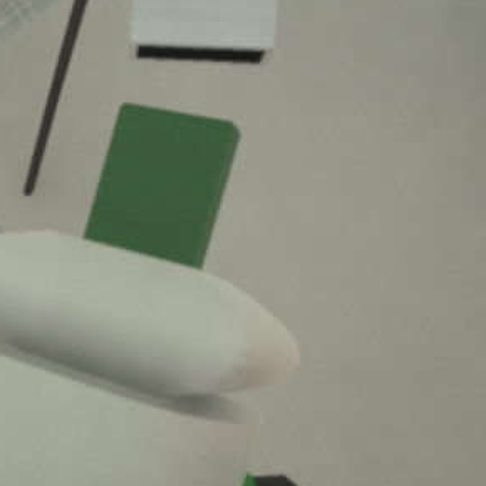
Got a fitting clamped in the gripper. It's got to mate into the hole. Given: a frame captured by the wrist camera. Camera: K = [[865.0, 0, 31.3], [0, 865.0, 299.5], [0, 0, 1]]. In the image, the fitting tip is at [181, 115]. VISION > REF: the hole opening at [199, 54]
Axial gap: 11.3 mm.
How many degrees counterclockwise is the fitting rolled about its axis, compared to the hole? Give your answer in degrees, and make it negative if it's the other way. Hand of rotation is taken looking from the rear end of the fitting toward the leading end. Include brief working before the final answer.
Across its leading end, its midline runs from [129, 106] to [235, 125]
Matched to the hole, that would run from [125, 101] to [237, 129]
So it's rolled about 21° counterclockwise
So: 21
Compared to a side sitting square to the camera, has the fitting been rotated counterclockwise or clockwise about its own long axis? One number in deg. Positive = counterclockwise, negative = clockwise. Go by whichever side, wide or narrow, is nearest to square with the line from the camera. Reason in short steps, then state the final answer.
Across its leading end, its midline runs from [129, 106] to [235, 125]
Square to the camera, that would run from [125, 101] to [237, 129]
So it's rolled about 21° counterclockwise
So: 21
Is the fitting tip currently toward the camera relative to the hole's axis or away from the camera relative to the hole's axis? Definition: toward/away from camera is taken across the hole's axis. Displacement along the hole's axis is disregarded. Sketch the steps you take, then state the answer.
Leading end at [181, 115], hole at [199, 54]
Gap along the axis ≈ 11.3 mm
Pushed straight in, it lands at [186, 44]
Its miss has a component of 10.0 px toward the camera
Scale that way ≈ 2.29 px/mm
Offset = 10.0 / 2.29 = 4.4 mm
So: toward
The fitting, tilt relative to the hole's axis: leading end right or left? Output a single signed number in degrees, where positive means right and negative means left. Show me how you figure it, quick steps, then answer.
Leading end at [181, 115]
50 mm back along its center line: [92, 424]
If it were straight, that would be at [157, 441]
The difference has a component of 67.7 px left
At about 6.54 px/mm, that's 67.7 / 6.54 = 10.4 mm
Its rear end leans asin(10.4 / 50) = 12° that way, so its leading end points right
So: 12
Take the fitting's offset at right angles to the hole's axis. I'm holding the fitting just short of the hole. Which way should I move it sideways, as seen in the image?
Right.
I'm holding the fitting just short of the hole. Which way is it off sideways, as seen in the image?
Left.
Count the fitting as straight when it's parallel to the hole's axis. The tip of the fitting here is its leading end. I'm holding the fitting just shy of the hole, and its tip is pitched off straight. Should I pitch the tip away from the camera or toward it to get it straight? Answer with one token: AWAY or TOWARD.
AWAY
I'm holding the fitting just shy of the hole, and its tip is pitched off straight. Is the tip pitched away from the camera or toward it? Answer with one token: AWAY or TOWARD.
TOWARD
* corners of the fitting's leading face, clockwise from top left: [124, 102], [232, 121], [239, 129], [134, 110]
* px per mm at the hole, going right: 6.4
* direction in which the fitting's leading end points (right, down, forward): [0.27, -0.96, -0.05]
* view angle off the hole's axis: 70 degrees
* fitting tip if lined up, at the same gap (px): [194, 123]
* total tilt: 13 degrees
